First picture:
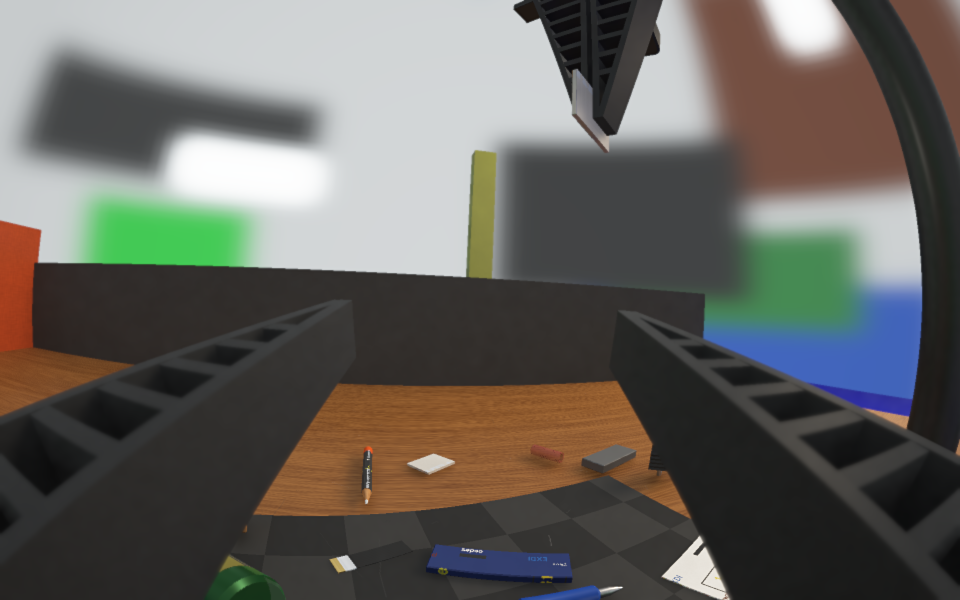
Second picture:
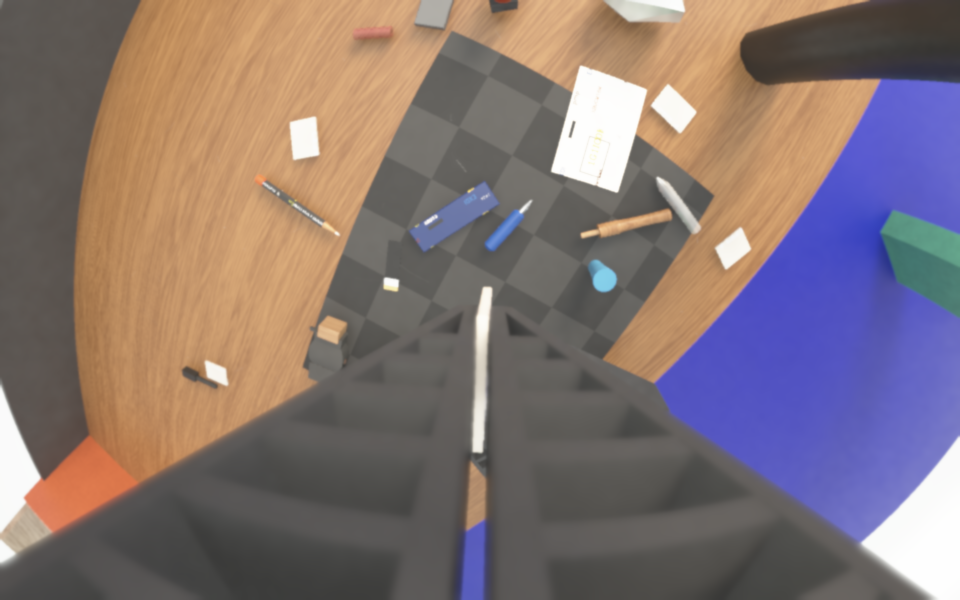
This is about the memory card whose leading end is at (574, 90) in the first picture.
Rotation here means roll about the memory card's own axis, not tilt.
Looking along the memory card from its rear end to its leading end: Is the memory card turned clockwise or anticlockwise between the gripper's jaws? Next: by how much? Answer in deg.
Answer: clockwise, 2°

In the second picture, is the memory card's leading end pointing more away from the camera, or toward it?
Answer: away
